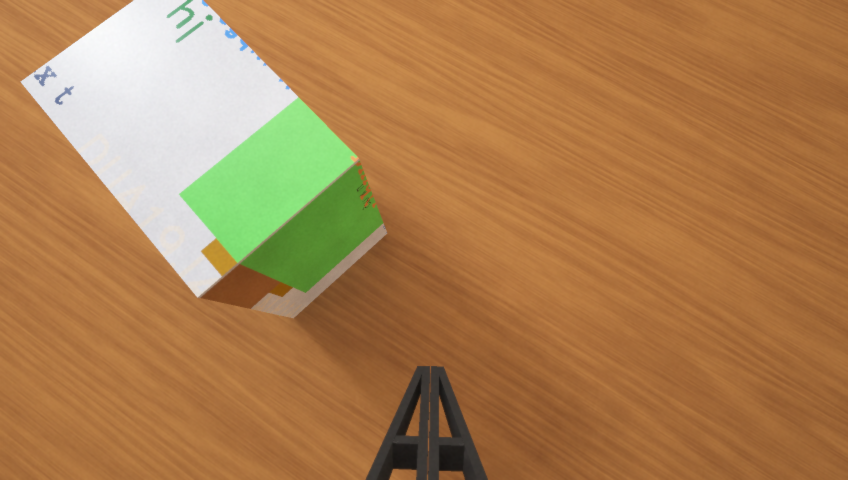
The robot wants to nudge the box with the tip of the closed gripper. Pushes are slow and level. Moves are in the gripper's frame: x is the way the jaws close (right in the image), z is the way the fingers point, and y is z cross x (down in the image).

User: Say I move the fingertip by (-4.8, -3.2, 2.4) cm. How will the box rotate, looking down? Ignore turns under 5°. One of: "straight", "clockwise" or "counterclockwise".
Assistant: straight

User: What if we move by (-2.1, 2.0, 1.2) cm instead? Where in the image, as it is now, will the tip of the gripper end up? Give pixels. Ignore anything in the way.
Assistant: (363, 397)

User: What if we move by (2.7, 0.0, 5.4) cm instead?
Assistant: (502, 281)

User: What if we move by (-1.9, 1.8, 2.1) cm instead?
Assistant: (373, 373)

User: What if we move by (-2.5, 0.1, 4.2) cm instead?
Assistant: (362, 296)

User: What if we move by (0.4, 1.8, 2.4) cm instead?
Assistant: (442, 368)

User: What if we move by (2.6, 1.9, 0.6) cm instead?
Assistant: (513, 414)

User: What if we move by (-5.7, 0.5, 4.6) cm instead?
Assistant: (280, 297)
